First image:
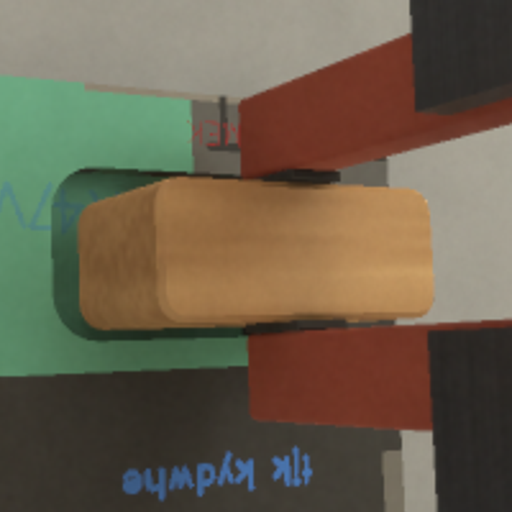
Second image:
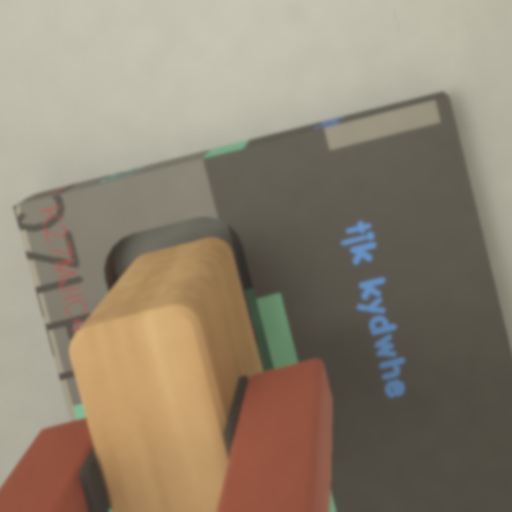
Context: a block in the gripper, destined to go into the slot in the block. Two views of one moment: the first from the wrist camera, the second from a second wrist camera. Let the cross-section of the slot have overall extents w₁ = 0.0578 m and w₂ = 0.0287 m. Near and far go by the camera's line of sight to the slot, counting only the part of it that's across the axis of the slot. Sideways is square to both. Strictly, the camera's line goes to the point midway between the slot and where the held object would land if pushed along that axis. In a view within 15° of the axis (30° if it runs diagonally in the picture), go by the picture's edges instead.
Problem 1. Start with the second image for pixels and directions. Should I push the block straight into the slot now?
Yes. It's lined up and straight, so push it straight in.
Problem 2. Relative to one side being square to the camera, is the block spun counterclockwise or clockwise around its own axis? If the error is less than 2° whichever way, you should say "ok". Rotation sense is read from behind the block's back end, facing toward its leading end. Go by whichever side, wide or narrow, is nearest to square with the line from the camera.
Counterclockwise
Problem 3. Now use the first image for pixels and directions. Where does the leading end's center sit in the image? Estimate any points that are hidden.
(211, 266)
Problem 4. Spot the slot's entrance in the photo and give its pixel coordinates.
(208, 255)
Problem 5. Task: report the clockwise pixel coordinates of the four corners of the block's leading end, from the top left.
(80, 207), (323, 215), (328, 319), (83, 324)
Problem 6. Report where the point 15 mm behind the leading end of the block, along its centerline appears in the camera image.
(257, 259)
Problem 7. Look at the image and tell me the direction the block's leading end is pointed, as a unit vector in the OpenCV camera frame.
[-0.51, 0.11, 0.86]
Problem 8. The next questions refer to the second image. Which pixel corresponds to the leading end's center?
(208, 362)
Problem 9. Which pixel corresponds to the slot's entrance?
(199, 361)
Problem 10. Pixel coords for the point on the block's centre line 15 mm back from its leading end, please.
(190, 410)
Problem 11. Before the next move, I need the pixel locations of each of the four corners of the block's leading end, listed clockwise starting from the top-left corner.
(133, 260), (224, 236), (283, 462), (192, 486)
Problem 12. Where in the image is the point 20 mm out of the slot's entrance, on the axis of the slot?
(172, 428)
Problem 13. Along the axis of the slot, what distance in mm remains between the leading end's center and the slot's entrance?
1.1 mm
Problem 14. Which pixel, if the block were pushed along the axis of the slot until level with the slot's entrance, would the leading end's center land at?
(209, 359)
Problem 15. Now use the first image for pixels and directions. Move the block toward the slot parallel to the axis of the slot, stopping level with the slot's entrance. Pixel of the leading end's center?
(208, 267)
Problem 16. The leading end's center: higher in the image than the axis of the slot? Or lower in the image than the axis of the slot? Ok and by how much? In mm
2.1 mm lower
